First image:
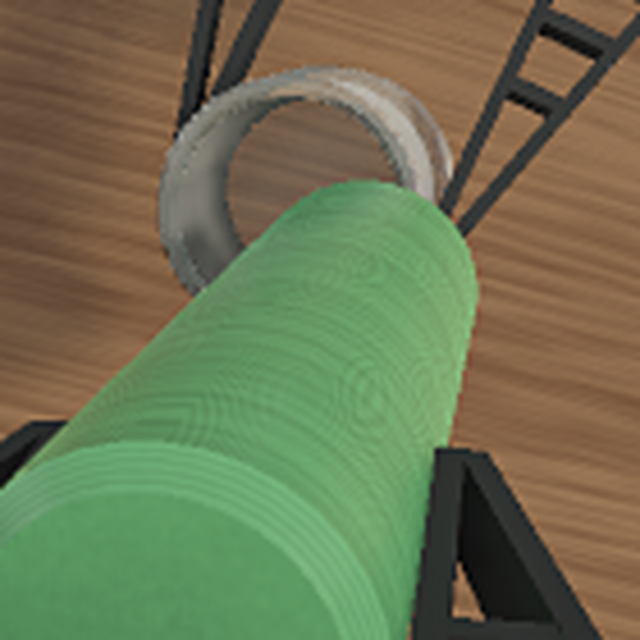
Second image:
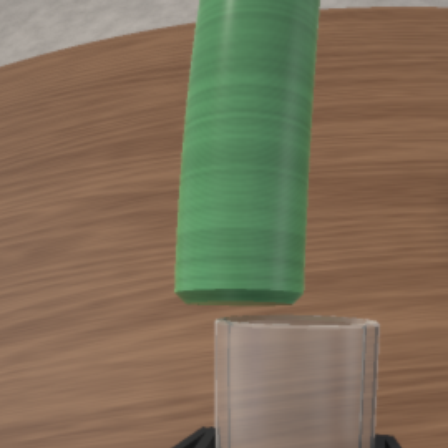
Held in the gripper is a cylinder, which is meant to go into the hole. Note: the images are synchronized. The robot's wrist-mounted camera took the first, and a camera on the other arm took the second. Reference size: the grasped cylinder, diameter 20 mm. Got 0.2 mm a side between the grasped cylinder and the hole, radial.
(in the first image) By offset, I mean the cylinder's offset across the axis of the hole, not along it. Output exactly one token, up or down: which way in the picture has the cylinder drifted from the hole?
down
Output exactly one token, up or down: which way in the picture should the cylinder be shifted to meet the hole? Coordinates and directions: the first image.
up
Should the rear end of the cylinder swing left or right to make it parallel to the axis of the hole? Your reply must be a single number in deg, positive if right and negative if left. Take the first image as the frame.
1
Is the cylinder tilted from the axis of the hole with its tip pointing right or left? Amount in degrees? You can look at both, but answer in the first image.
Right, 1 deg
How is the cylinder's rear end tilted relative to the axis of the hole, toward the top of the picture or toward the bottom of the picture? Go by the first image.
Down
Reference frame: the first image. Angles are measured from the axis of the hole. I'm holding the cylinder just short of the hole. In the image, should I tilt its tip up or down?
Down
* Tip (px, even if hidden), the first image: [366, 288]
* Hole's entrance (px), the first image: [286, 208]
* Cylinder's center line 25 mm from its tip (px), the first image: [331, 350]
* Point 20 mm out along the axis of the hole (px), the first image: [254, 224]
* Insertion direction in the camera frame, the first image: [0.00, -0.26, 0.97]
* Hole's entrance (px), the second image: [297, 319]
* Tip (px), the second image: [238, 303]
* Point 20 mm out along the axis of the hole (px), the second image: [302, 184]
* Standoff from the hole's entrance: 2 mm
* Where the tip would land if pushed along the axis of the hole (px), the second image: [238, 316]
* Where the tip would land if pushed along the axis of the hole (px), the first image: [368, 286]
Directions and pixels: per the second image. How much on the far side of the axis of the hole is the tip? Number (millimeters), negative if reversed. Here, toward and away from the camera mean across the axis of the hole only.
5
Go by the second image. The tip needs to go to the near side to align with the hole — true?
Yes
